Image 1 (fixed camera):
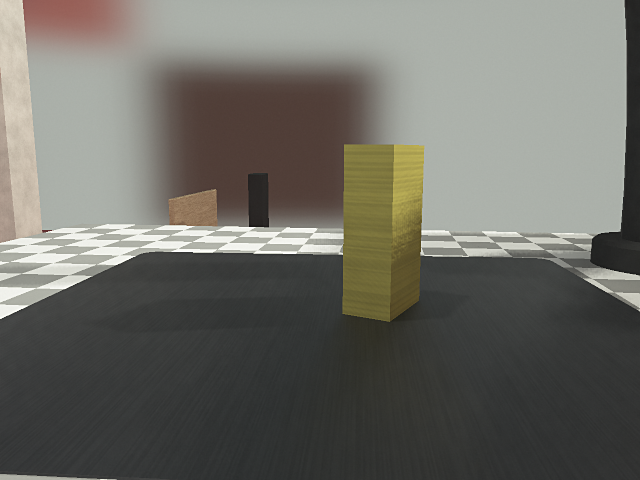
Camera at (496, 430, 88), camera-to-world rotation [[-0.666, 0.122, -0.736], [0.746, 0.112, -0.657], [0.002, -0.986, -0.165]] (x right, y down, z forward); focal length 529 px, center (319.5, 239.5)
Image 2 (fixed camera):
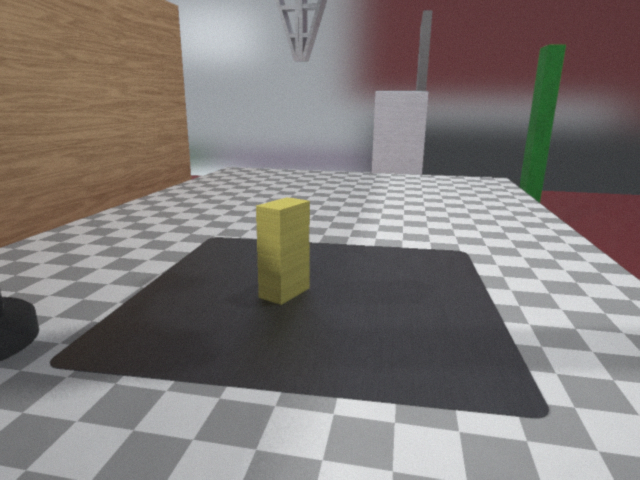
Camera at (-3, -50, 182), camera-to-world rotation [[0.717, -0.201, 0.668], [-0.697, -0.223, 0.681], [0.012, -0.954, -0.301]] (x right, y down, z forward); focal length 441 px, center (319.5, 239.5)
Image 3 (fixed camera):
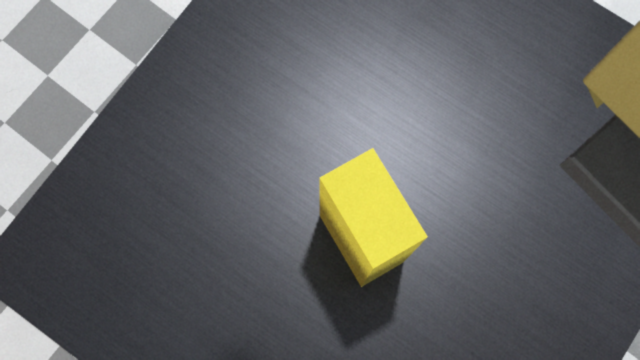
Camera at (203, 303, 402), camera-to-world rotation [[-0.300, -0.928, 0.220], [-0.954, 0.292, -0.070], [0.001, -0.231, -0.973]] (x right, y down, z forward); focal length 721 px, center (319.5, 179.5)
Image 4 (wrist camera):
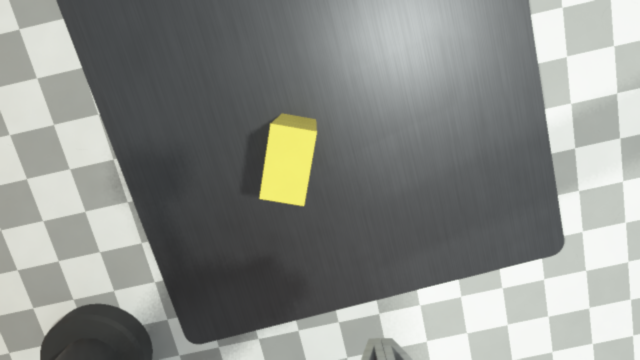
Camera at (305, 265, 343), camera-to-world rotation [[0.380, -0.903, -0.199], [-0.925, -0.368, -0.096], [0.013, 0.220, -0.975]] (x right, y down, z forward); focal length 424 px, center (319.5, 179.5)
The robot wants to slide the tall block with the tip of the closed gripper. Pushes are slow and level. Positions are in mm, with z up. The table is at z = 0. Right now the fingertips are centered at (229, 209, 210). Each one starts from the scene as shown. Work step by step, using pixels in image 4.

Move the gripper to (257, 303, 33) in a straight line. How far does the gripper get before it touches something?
Path of the gripper's tip: (380, 348) to (240, 126)
Height above the table: 210 mm to 33 mm
After 136 mm, a finger hits the tall block at (263, 175).
Answer: About 136 mm

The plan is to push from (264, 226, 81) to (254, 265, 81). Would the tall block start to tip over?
Center of mass: (291, 153)
Path: (347, 170) to (283, 161)
The push is 81 mm up, and the edge of the base is 14 mm past the center of mass.
Tipping takes table friction over about 0.2, and most tables have more.
Answer: Yes
